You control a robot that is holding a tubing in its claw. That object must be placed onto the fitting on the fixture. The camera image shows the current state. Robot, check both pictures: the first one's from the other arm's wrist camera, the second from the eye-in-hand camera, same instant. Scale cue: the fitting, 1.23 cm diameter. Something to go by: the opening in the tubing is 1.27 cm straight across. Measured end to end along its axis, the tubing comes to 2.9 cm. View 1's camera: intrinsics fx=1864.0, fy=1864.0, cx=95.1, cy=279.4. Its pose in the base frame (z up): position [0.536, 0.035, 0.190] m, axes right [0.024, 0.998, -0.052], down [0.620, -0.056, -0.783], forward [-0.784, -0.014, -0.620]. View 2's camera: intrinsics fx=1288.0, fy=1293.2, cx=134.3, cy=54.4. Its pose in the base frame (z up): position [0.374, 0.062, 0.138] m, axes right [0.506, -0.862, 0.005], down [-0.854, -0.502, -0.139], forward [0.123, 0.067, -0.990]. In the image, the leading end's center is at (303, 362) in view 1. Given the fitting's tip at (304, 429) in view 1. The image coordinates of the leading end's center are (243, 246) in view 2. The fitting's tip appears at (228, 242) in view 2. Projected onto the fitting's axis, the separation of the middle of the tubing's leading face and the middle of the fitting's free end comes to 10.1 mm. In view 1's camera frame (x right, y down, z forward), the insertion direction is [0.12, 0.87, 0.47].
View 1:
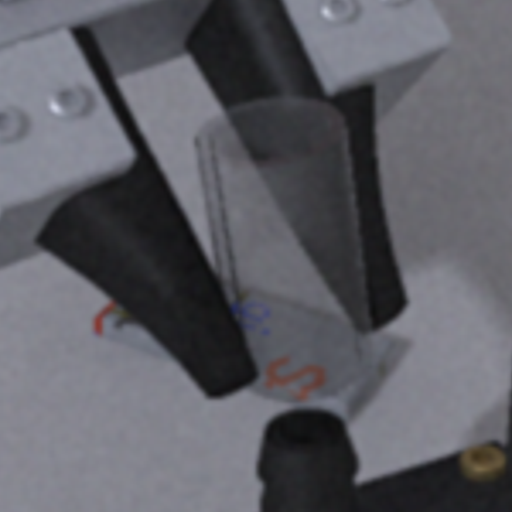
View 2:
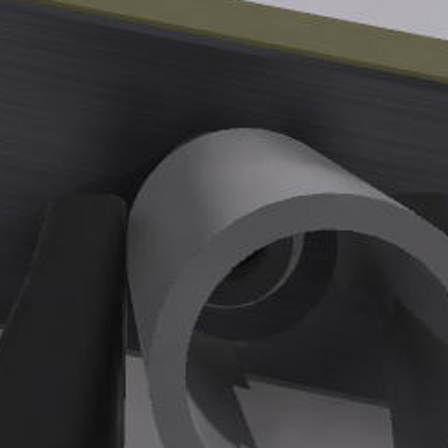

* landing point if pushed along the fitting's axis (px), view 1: (309, 437)
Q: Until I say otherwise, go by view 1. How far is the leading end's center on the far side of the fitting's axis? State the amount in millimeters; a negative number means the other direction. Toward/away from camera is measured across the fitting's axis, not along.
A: -1.6
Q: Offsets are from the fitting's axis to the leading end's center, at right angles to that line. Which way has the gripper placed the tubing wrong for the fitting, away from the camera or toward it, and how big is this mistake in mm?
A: Toward the camera, 1.6 mm.
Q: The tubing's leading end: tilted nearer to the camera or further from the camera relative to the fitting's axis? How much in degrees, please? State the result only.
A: further, 2°
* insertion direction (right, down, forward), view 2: [0.03, -0.04, 1.00]
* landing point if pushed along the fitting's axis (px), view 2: (236, 221)
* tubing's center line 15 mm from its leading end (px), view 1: (286, 249)
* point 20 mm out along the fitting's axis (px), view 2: (242, 305)
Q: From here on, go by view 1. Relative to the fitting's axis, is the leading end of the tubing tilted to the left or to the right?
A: right
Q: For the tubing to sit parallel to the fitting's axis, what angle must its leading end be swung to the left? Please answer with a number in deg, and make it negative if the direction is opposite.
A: 4
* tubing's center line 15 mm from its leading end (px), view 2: (278, 298)
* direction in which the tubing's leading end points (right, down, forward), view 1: [0.18, 0.85, 0.50]
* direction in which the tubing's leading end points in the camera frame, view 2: [-0.04, -0.04, 1.00]
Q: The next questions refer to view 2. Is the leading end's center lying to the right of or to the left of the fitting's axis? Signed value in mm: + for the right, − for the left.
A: 0.6
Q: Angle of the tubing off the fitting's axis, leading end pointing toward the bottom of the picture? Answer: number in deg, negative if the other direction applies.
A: 0
